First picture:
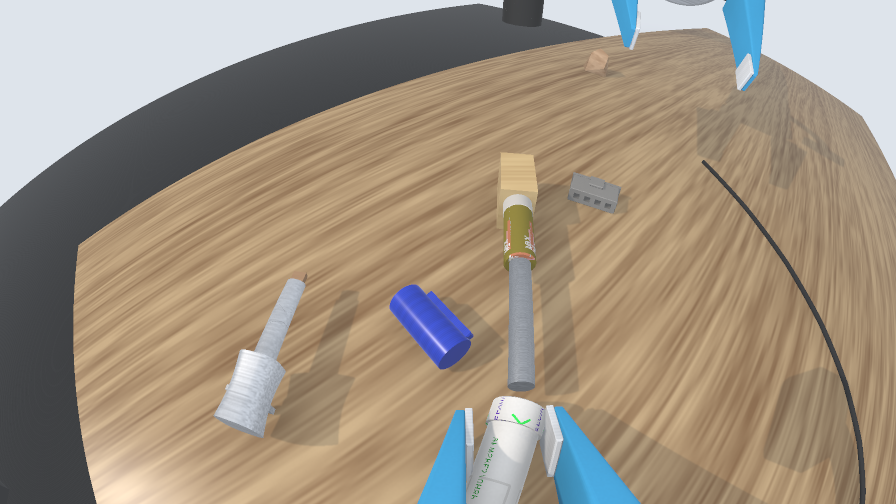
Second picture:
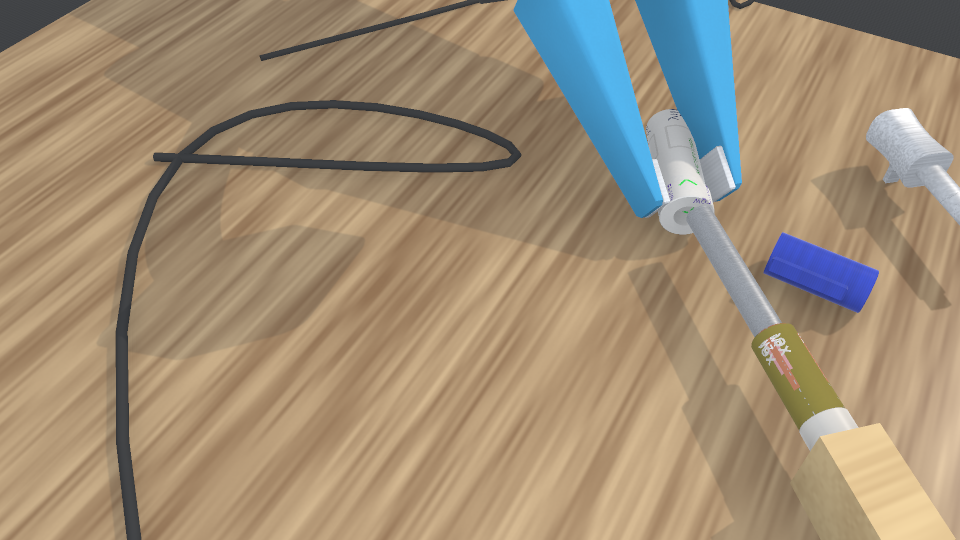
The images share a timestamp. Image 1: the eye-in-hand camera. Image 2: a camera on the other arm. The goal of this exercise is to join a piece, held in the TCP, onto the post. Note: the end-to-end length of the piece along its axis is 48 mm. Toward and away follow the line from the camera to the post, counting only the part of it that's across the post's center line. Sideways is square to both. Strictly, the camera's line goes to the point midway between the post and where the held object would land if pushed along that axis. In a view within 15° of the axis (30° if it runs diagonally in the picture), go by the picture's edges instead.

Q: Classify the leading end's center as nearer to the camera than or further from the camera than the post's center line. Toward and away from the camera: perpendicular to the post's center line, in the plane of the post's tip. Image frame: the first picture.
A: Further

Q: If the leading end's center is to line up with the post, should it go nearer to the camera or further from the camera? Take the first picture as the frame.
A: Nearer

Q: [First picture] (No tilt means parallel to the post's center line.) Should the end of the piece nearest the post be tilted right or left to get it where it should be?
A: left

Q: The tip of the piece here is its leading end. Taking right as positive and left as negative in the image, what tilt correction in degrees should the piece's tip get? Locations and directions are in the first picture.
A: -14.8°

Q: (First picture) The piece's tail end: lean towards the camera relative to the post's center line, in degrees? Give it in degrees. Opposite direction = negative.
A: 2.4
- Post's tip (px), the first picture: (521, 386)
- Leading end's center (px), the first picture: (520, 408)
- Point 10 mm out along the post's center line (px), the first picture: (520, 416)
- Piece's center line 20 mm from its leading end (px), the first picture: (501, 465)
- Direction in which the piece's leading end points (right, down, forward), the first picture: [0.35, -0.69, 0.63]
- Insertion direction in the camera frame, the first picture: [0.10, -0.73, 0.67]
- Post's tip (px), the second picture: (698, 215)
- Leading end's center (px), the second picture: (686, 216)
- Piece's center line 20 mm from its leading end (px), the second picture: (678, 176)
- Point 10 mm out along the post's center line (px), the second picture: (686, 194)
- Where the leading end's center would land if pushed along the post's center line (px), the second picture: (693, 227)
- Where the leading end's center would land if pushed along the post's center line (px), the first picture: (520, 392)

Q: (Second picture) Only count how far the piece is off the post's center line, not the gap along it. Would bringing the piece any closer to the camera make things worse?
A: No

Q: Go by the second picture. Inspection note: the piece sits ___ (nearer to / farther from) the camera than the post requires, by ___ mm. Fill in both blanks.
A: Farther from, 4.2 mm
